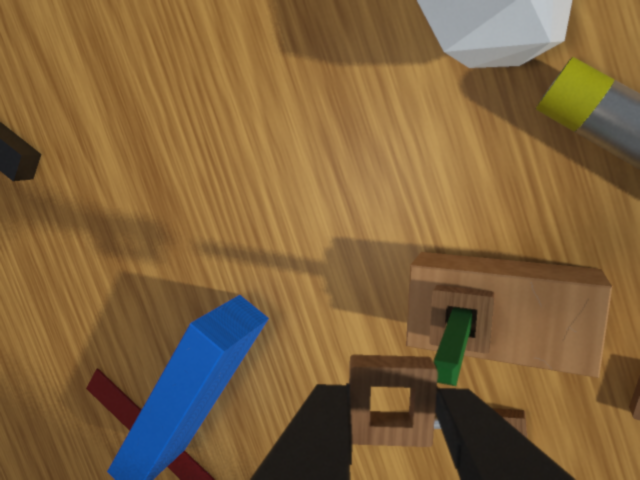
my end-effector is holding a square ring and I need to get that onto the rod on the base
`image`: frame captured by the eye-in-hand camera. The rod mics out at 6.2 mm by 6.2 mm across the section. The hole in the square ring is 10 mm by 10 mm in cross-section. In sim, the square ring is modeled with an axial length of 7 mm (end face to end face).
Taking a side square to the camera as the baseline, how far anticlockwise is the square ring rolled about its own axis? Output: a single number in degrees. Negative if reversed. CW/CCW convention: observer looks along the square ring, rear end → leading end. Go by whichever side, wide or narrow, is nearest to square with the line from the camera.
-13

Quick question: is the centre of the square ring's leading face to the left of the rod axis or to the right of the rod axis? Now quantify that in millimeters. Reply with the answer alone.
11 mm left

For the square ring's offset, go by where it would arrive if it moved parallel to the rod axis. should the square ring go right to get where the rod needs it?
yes

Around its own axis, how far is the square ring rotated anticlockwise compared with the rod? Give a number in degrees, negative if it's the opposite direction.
0

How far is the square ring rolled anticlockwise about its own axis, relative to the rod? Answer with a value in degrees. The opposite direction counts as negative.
0

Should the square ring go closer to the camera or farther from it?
Closer

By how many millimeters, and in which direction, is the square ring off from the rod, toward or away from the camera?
4 mm away from the camera

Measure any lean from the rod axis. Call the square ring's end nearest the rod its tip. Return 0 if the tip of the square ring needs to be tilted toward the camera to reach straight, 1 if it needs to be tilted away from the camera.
0

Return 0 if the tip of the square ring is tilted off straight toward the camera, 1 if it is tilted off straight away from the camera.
1

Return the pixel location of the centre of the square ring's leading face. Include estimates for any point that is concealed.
(389,392)

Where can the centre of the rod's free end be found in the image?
(444,375)

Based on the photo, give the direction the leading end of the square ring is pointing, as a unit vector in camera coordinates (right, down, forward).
[0.04, -0.20, 0.98]

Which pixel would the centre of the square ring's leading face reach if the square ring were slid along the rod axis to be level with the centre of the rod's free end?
(400,370)
